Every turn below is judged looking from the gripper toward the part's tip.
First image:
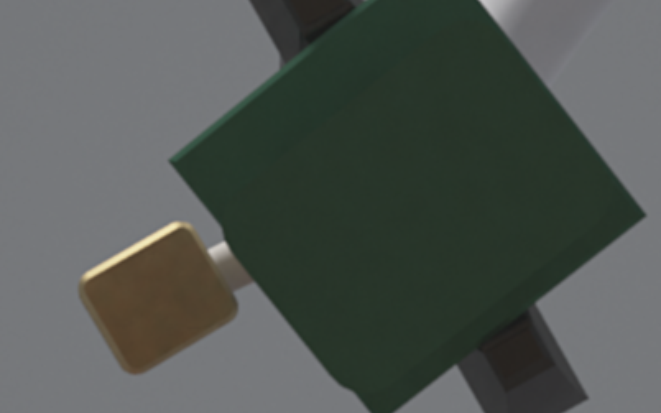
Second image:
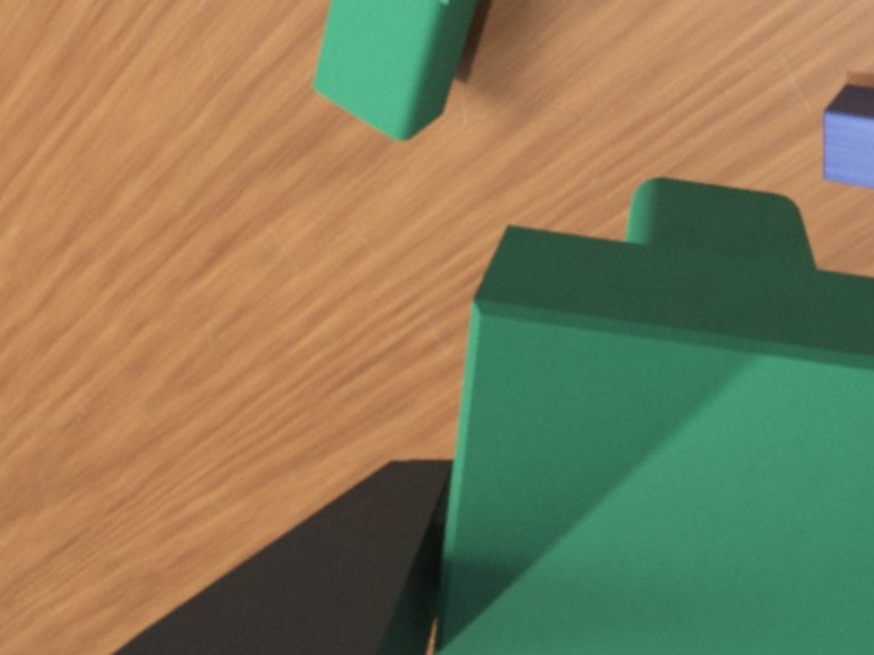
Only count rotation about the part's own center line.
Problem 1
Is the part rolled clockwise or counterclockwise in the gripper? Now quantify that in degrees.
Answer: clockwise, 9°
